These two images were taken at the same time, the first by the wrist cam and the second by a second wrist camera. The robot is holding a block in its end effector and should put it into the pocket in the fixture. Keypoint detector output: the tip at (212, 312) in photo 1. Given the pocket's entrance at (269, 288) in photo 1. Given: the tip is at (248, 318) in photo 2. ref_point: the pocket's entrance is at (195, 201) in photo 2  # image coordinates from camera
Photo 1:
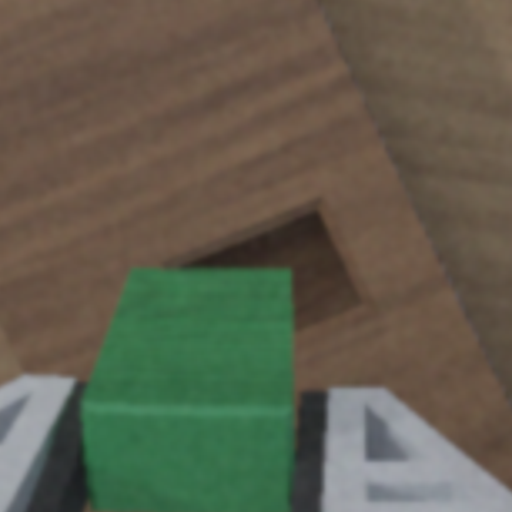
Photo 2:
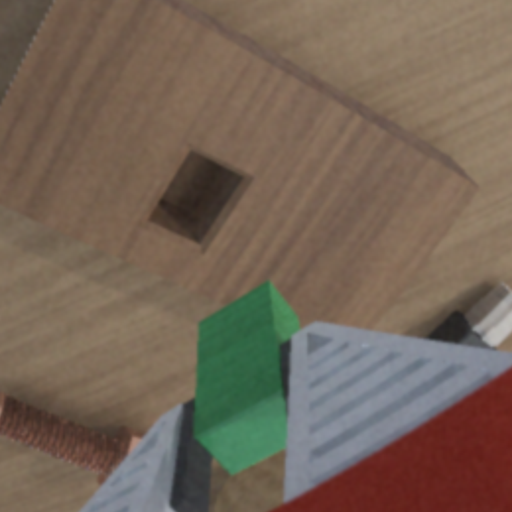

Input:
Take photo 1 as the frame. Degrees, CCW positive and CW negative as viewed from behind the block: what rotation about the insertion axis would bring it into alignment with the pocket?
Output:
24°
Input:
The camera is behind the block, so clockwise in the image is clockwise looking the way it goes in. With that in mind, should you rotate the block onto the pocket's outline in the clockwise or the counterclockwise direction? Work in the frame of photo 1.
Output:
Rotate it in the counterclockwise direction.
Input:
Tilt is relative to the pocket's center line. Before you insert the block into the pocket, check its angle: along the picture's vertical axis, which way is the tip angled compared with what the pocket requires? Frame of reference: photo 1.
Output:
Up
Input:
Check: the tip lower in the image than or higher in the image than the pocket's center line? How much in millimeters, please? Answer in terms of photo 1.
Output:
higher, 5.9 mm
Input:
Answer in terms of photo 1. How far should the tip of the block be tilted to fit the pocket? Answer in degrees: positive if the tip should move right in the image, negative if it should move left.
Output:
+3°
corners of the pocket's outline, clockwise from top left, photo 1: (176, 268), (317, 211), (363, 306), (223, 364)
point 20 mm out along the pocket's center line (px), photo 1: (256, 327)
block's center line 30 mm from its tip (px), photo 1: (190, 455)
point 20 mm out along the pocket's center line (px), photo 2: (205, 249)
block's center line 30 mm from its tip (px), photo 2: (255, 429)
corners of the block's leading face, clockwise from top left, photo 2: (202, 321), (267, 281), (293, 314), (229, 352)
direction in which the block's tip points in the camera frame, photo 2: [-0.03, -0.37, 0.93]
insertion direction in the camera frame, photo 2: [-0.15, -0.43, 0.89]
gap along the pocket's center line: 38.4 mm
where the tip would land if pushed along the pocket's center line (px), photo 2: (220, 214)
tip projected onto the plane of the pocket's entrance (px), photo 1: (248, 242)
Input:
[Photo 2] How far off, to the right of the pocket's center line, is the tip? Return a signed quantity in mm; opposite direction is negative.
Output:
4.7
